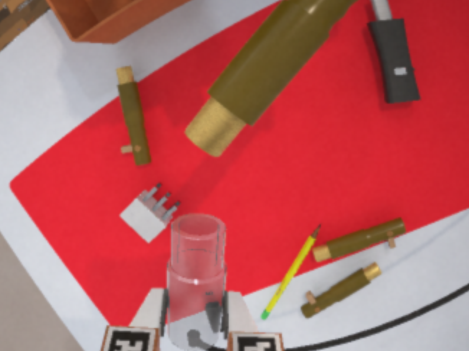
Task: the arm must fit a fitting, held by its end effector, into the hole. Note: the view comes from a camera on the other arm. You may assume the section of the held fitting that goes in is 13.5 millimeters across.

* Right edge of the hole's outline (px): (219,226)
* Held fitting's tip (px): (201,143)
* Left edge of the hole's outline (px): (178,224)
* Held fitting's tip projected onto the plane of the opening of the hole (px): (199,218)
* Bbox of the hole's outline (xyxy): [178, 215, 219, 235]
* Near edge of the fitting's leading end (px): (201,149)
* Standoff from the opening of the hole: 26.6 mm
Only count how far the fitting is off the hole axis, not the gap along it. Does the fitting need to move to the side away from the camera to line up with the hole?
No
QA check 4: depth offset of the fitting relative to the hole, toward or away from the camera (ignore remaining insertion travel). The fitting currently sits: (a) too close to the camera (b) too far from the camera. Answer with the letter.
b
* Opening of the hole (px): (198,225)
